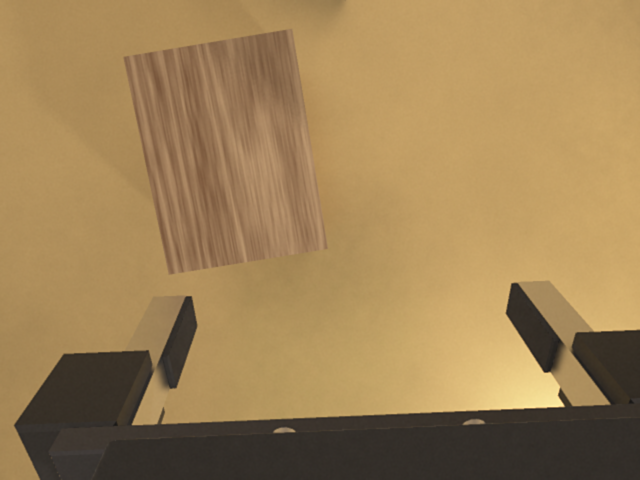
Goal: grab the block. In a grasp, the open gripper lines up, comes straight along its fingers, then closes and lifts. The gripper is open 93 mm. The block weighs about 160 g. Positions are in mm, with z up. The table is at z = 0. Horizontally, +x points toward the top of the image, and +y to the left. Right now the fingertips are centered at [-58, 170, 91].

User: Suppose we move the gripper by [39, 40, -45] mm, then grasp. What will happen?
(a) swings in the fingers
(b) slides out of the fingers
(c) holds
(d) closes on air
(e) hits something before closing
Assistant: c

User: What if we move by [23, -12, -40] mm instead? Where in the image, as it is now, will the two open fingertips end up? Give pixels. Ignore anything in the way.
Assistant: [253, 222] and [497, 212]

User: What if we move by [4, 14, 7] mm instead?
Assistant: [137, 305] and [469, 291]

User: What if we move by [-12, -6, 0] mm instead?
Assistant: [217, 350] and [525, 337]
